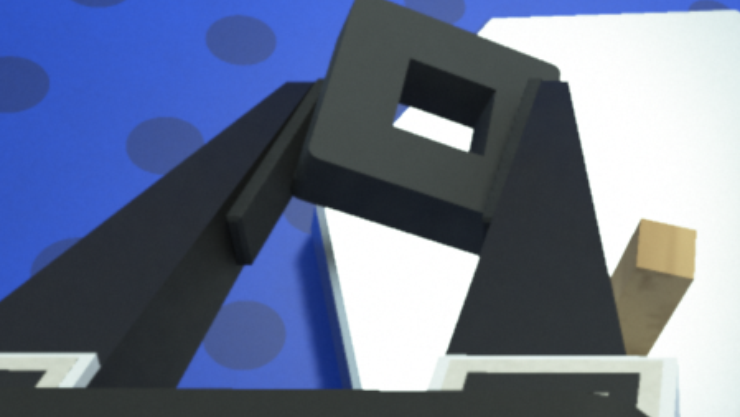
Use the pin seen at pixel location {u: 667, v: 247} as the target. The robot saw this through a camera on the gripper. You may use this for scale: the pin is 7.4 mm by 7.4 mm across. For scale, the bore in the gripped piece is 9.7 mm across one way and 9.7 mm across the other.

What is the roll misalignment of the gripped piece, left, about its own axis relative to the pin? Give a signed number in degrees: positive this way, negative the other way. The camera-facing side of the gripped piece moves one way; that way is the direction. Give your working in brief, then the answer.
Across its leading end, its midline runs from x=314, y=109 to x=526, y=182
Matched to the pin, that would run from x=314, y=109 to x=526, y=182
So it's rolled about 0°
Answer: 0
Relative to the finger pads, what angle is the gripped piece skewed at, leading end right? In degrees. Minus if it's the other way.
-30
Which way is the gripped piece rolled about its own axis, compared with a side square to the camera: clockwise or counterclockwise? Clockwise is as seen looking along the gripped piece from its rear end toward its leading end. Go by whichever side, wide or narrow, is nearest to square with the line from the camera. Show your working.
Across its leading end, its midline runs from x=314, y=109 to x=526, y=182
Square to the camera, that would run from x=322, y=93 to x=521, y=199
So it's rolled about 12° counterclockwise
Answer: counterclockwise
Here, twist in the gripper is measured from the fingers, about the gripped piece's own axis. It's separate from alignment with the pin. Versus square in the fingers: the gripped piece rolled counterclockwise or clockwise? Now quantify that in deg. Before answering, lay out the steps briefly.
Across its leading end, its midline runs from x=314, y=109 to x=526, y=182
Square in the fingers, that would run from x=314, y=109 to x=526, y=183
So it's rolled about 0°
Answer: 0 degrees
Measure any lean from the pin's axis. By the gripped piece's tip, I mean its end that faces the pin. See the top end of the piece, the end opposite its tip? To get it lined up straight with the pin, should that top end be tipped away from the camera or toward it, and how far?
Toward the camera, 5 degrees.
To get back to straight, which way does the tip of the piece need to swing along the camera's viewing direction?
Away from the camera
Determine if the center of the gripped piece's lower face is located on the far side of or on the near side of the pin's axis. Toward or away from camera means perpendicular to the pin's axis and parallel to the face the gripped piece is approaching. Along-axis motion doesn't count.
near side
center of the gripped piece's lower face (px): x=423, y=147
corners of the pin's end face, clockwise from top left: x=640, y=216, x=697, y=229, x=694, y=279, x=636, y=266
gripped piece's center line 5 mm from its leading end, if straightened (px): x=431, y=119
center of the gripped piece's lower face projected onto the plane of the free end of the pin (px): x=404, y=218
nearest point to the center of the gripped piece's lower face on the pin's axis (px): x=703, y=183
